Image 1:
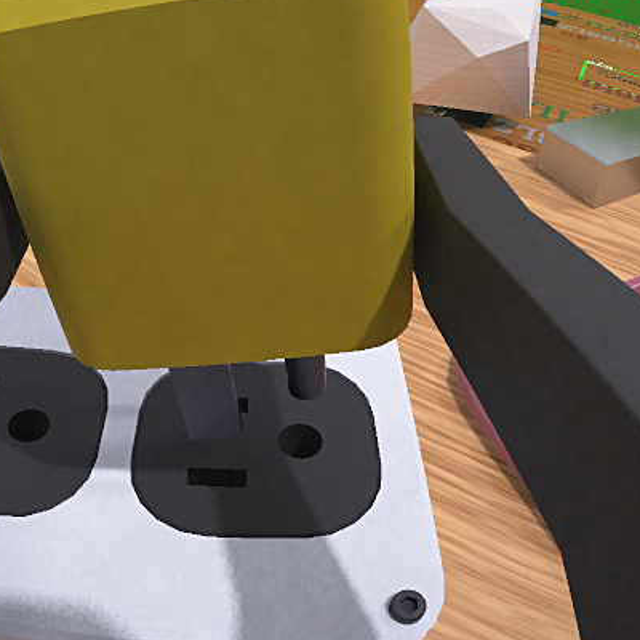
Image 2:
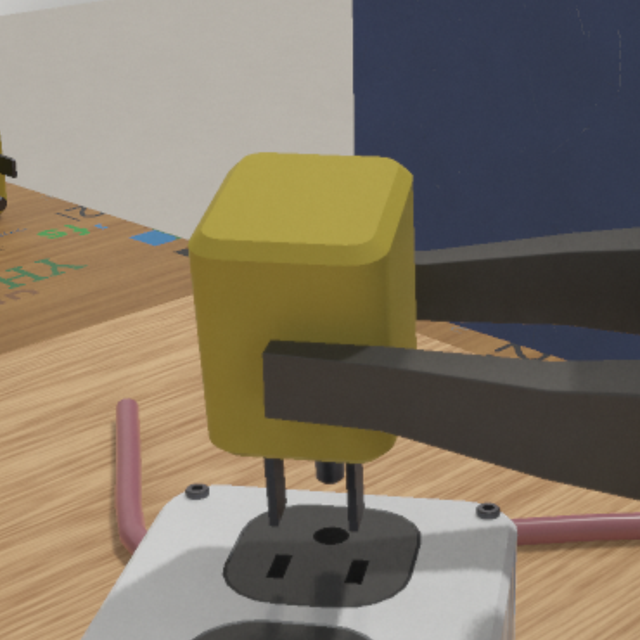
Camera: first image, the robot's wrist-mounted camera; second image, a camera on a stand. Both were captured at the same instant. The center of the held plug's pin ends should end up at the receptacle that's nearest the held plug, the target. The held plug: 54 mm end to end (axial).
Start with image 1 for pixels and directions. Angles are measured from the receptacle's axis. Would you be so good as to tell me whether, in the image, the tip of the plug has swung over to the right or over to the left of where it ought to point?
It has swung 9° over to the right.
